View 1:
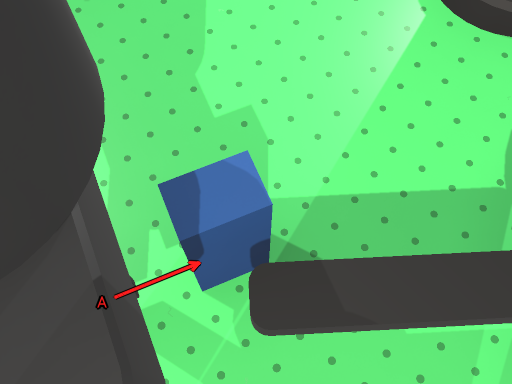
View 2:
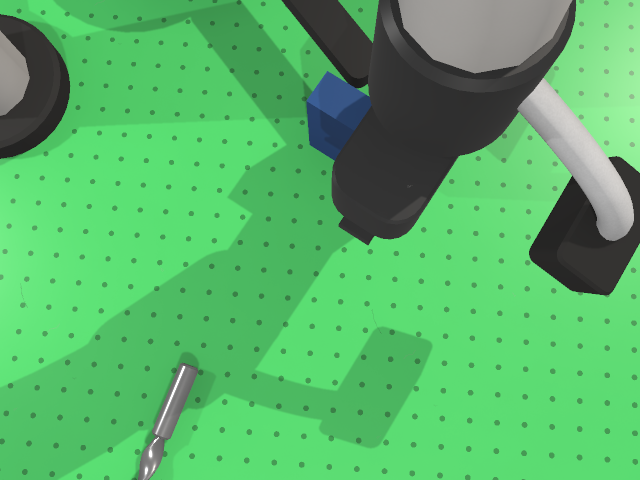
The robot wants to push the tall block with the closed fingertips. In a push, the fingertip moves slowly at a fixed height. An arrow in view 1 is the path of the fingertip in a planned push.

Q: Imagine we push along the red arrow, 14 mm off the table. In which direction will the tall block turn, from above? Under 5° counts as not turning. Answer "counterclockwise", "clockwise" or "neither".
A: neither

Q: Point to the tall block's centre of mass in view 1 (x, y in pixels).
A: (221, 230)
